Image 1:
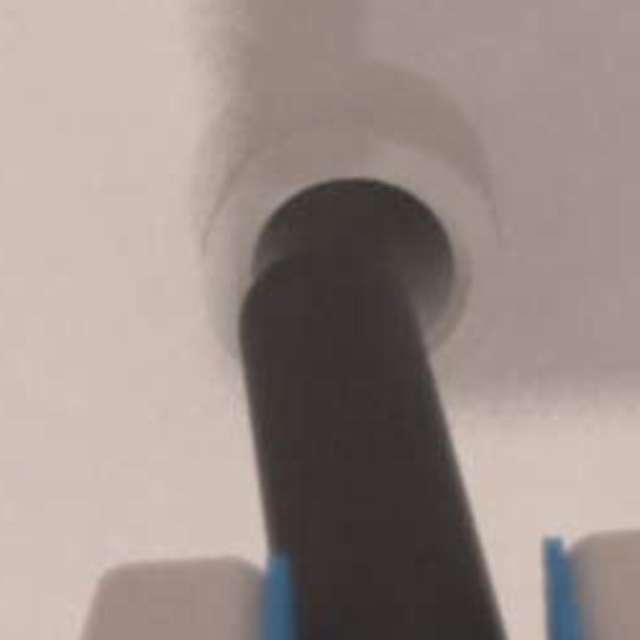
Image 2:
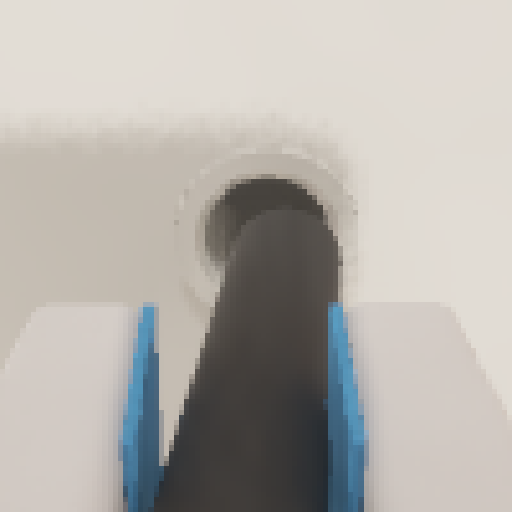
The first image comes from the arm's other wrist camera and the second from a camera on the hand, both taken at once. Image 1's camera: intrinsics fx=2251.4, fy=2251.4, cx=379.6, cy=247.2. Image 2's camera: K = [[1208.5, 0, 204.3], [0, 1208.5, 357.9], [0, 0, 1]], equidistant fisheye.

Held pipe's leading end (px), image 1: [326, 324]
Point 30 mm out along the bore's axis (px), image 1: [361, 550]
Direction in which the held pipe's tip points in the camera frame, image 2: [0.12, -0.41, 0.90]
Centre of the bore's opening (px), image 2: [267, 240]
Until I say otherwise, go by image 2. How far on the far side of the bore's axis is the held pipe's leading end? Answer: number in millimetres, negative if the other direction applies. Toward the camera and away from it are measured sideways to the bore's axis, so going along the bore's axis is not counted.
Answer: 0.0
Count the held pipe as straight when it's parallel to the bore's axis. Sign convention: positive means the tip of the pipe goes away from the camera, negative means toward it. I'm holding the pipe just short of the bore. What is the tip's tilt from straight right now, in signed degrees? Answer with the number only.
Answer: 4
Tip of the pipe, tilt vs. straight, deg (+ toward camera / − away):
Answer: -4°
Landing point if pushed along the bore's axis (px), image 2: [284, 238]
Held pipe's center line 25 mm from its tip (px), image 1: [380, 581]
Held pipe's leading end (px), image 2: [286, 261]
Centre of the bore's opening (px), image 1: [353, 277]
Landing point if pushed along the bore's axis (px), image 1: [326, 281]
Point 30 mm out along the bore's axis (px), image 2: [276, 391]
